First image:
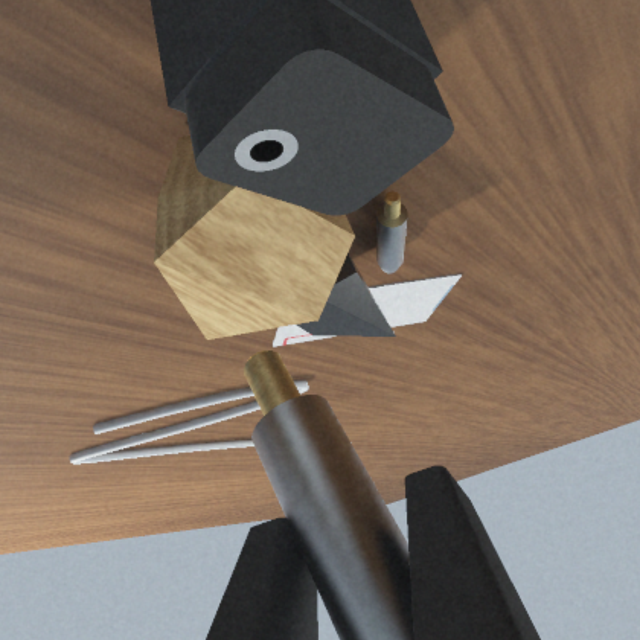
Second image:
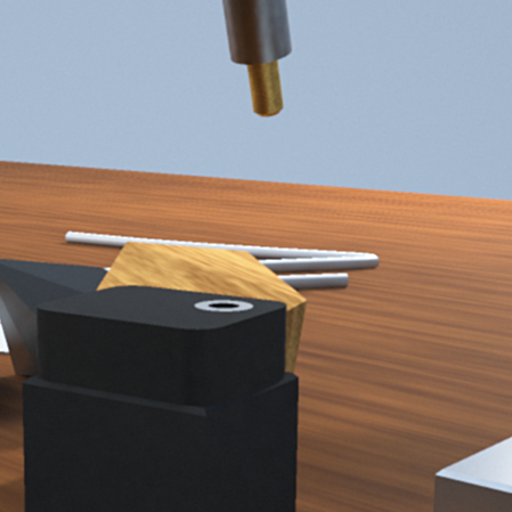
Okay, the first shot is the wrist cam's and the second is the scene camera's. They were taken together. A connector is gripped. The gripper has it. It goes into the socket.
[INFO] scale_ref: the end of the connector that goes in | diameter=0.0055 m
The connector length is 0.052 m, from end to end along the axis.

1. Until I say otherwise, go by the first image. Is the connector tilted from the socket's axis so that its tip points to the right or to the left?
left

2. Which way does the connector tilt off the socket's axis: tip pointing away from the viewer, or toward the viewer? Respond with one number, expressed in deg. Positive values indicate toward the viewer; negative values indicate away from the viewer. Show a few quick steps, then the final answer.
If it were straight, the connector would be seen about 71° from end-on
It's seen about 55° from end-on
Its back end leans 71 - 55 = 16° toward the viewer, so its tip points away from the viewer
=> -16
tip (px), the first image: (259, 360)
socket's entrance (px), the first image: (266, 151)
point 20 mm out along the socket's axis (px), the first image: (292, 253)
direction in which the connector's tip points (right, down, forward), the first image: [-0.45, -0.63, 0.64]
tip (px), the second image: (268, 112)
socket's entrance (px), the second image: (223, 305)
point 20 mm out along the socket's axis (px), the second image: (225, 196)
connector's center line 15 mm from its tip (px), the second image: (258, 31)
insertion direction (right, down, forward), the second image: [0.00, 0.98, 0.18]
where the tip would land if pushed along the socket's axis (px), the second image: (265, 303)
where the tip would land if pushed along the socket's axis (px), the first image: (219, 164)
